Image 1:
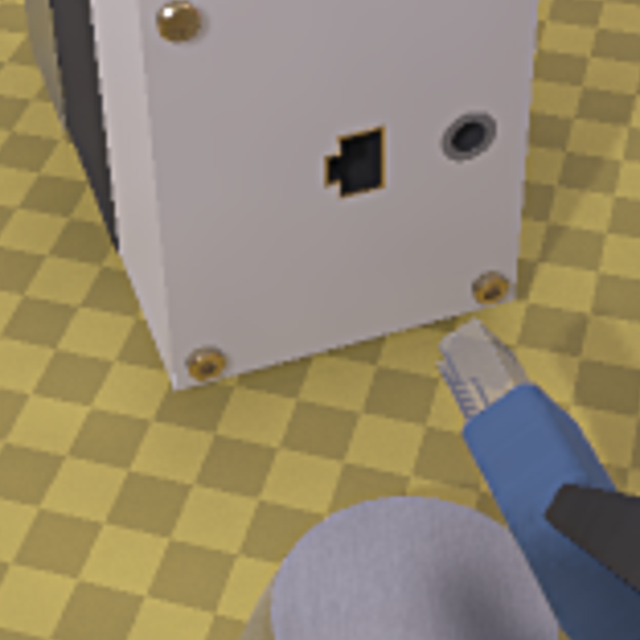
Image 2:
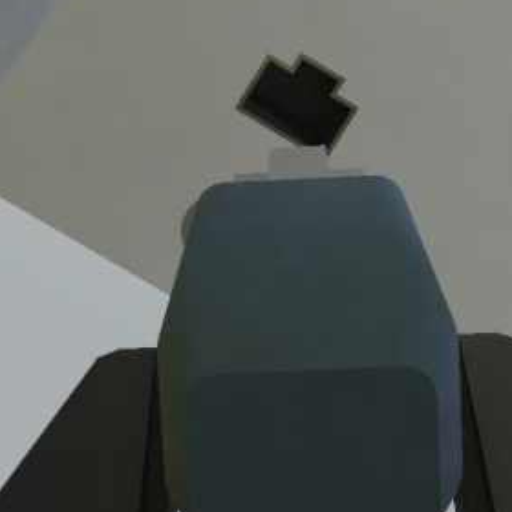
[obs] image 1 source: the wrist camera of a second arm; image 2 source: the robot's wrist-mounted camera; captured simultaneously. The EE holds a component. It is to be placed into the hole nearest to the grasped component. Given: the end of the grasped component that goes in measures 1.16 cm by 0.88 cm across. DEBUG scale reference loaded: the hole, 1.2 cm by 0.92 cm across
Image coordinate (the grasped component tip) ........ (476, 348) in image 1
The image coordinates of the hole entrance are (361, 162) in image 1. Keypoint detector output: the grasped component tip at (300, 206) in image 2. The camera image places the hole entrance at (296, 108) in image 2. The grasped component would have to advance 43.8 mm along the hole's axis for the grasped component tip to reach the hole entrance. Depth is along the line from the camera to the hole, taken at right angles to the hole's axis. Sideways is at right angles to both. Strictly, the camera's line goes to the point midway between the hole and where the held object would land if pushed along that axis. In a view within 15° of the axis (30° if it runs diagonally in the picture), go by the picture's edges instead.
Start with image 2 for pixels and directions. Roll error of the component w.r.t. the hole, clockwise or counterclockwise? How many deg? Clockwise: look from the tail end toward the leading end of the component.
34 degrees counterclockwise
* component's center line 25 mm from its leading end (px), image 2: (304, 290)
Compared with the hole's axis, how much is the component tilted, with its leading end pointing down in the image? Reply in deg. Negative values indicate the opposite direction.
2
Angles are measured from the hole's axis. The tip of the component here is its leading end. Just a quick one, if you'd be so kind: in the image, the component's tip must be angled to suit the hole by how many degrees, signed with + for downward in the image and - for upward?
-2°
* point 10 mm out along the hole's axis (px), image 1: (385, 201)
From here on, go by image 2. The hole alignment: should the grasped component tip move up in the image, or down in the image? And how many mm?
0.0 mm
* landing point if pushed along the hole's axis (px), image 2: (297, 108)
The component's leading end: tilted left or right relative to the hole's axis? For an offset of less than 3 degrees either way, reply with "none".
none
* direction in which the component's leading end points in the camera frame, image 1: [-0.27, -0.59, 0.76]
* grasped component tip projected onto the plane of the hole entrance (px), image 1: (361, 162)
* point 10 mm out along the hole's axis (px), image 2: (297, 125)
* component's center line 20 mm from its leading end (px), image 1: (535, 455)
